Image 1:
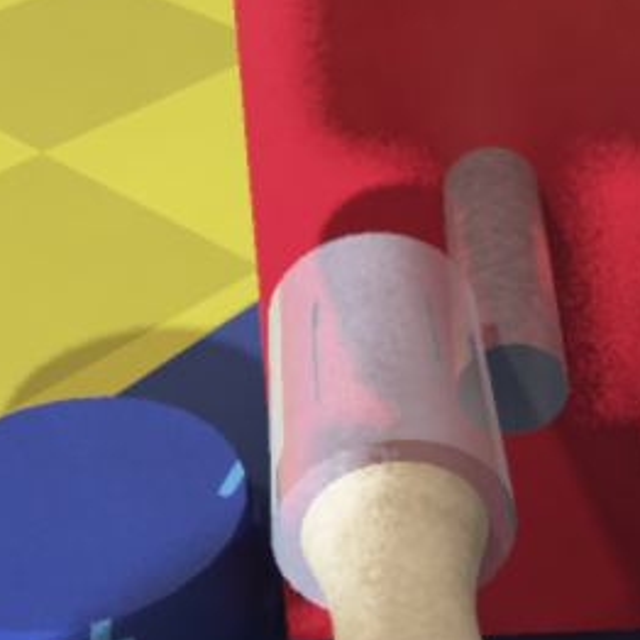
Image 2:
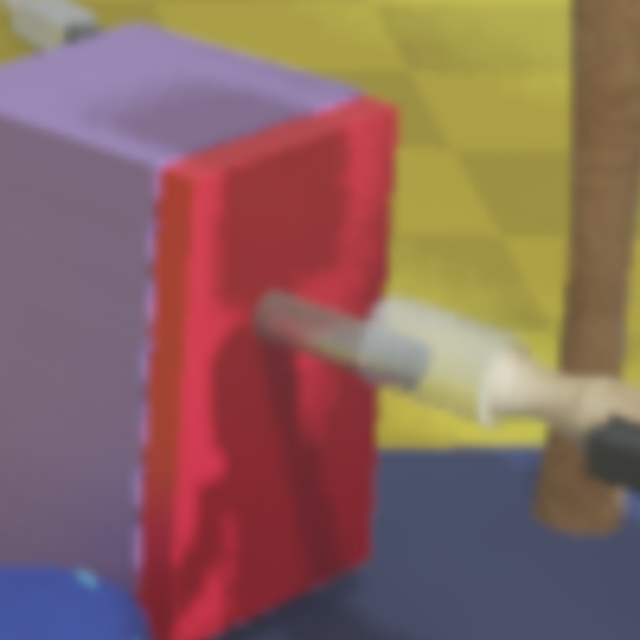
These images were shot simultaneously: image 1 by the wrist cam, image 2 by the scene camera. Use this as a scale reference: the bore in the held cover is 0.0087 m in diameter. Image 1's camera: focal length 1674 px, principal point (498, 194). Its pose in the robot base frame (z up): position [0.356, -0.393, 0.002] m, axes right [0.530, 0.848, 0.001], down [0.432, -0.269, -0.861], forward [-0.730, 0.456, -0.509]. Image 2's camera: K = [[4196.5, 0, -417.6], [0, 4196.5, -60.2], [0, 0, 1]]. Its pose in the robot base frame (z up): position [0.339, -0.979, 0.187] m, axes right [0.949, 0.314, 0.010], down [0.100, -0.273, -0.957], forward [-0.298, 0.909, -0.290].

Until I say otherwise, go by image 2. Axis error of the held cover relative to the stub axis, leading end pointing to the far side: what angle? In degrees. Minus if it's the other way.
-4
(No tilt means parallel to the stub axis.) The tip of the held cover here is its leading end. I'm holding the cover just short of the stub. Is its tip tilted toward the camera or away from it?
Toward the camera.
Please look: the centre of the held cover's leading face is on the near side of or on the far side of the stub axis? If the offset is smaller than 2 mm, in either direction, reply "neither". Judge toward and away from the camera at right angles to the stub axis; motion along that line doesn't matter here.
Near side
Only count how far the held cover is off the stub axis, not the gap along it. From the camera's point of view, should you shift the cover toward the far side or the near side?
The far side
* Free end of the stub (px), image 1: (512, 389)
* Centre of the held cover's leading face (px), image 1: (372, 316)
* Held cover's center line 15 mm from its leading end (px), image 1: (387, 455)
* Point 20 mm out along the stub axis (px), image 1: (532, 579)
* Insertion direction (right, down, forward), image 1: [-0.06, -0.51, 0.86]
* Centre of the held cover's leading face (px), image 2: (384, 340)
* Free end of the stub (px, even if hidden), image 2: (415, 366)
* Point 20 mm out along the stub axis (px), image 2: (519, 403)
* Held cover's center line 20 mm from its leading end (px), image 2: (493, 378)
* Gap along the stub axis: 0.7 mm
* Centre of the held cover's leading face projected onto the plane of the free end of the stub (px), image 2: (380, 339)
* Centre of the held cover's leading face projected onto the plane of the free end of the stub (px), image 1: (372, 311)
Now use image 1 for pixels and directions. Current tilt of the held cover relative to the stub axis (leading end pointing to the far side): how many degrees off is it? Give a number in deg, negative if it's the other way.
-2
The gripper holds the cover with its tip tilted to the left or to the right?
The tip is tilted to the left.
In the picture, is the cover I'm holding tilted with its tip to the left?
Yes
